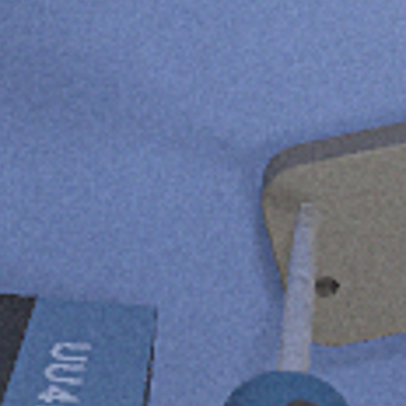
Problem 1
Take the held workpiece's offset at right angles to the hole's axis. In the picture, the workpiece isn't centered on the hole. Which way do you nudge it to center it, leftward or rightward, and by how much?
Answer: Rightward, 2.3 mm

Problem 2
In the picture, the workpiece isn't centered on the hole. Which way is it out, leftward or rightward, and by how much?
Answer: Leftward, 2.3 mm

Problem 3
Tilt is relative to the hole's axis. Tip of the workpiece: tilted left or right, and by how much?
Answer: Right by 3°

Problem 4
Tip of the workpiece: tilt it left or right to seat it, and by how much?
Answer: Left by 3°

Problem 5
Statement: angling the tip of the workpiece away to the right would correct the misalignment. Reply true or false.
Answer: false

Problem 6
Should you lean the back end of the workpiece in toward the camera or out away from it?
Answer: away

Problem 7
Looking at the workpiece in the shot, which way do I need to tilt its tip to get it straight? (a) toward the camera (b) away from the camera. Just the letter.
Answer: a

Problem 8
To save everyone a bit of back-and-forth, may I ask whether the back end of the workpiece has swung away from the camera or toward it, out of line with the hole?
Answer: Toward

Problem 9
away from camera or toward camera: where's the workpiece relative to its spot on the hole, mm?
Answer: toward camera, 16.5 mm

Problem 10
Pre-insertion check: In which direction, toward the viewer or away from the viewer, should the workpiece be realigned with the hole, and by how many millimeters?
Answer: Away from the viewer, 16.5 mm
